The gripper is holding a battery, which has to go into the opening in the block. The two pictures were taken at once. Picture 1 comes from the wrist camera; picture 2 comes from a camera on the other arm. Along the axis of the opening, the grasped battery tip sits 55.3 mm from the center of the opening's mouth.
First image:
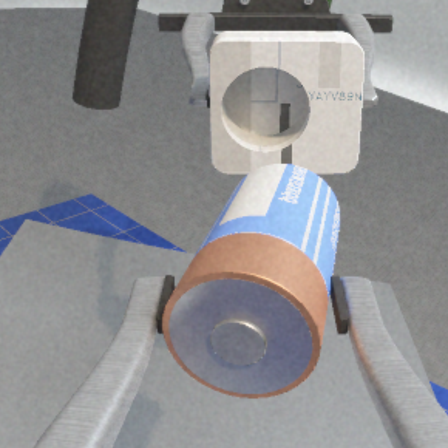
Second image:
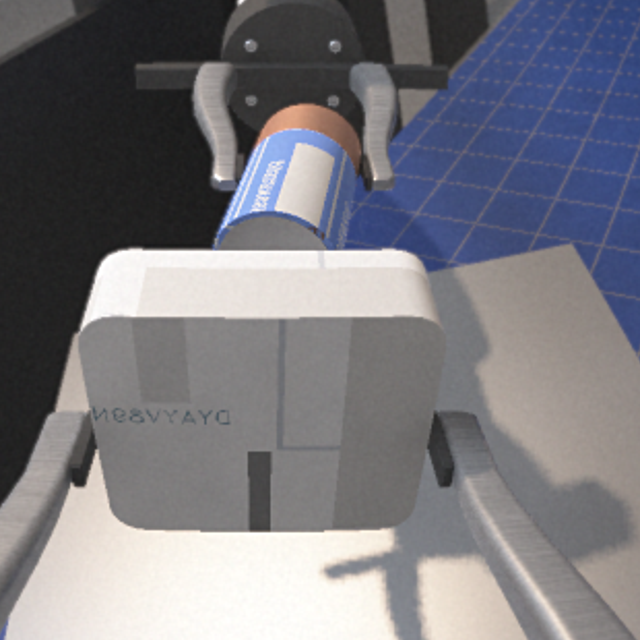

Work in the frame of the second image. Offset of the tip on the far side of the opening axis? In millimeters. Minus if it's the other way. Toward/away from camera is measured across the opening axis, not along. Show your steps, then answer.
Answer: The second image: tip at [275, 265], opening at [303, 368]
The first image: tip at [284, 215], opening at [265, 110]
Let g be the gap along the axis, d the offset away from the second image's camera, and s the offset to the right in the second image
s ≈ -5.2 mm
In the second image it looks 26.6 mm out along the axis: 0.67 g - 0.75 d - 0.02 s = 26.6
In the first image it looks 31.2 mm out along the axis: 0.32 g + 0.94 d - 0.12 s = 31.2
Solving: g = 55.0 mm, d = 13.8 mm
Answer: 13.8

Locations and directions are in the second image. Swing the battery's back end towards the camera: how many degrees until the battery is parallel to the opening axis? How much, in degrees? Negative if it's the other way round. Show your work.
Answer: Tip at [275, 265]
50 mm back along its center line: [304, 167]
If it were straight, that would be at [272, 174]
The difference has a component of 7.1 px closer to the camera
At about 2.88 px/mm, that's 7.1 / 2.88 = 2.5 mm
Its back end leans asin(2.5 / 50) = 3° that way, so its tip points farther from the camera
Answer: -3

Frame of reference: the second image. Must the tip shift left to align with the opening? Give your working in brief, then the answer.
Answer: Tip at [275, 265], opening at [303, 368]
Gap along the axis ≈ 55.3 mm
Pushed straight in, it lands at [278, 421]
Its miss has a component of 27.3 px left
Scale that way ≈ 5.2 px/mm
Offset = 27.3 / 5.2 = 5.2 mm
Answer: no
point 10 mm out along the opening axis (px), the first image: [266, 119]
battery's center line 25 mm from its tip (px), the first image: [269, 256]
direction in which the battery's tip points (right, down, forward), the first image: [0.19, -0.25, 0.95]
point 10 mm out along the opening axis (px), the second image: [301, 334]
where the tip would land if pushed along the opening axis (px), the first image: [277, 145]

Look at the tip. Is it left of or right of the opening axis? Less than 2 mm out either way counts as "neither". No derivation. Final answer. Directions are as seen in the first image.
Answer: right

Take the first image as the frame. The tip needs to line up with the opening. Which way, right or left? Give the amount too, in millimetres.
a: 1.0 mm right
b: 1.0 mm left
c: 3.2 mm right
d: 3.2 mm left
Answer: d
